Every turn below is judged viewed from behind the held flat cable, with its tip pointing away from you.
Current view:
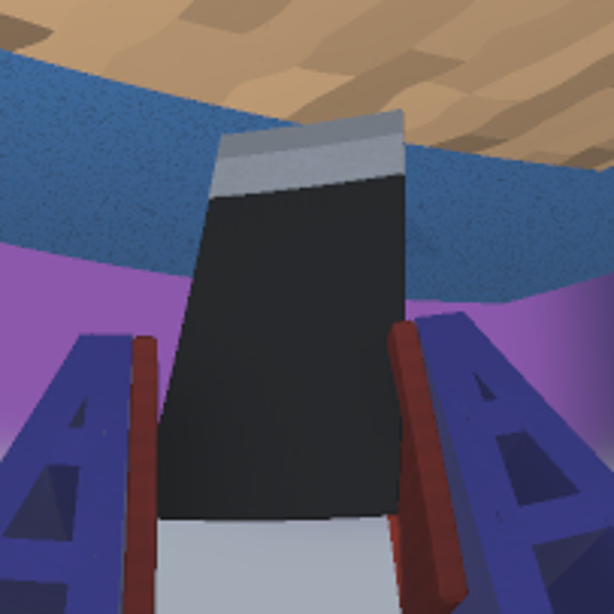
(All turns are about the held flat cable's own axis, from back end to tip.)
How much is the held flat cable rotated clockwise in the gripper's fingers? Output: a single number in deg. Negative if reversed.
-17
